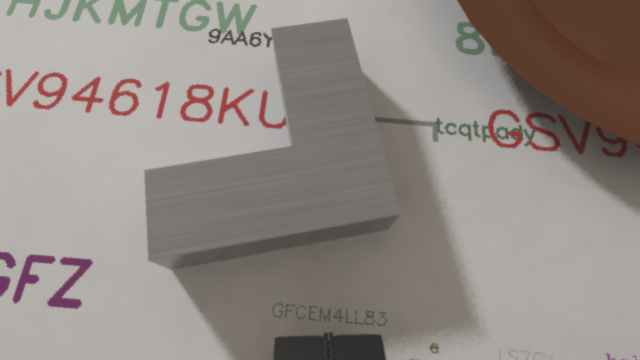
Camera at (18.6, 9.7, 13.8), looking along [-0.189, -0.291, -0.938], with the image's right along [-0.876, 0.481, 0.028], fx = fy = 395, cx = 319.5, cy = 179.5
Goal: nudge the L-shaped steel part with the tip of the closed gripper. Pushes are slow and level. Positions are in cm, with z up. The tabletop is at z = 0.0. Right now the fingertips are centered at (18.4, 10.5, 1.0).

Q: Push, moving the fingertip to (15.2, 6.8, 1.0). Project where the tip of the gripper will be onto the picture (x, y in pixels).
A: (355, 195)

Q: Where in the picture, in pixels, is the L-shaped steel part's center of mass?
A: (293, 157)

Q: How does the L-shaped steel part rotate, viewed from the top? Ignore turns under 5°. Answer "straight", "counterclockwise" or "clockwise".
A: counterclockwise

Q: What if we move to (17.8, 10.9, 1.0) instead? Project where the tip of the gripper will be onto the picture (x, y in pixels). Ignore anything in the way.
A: (352, 349)
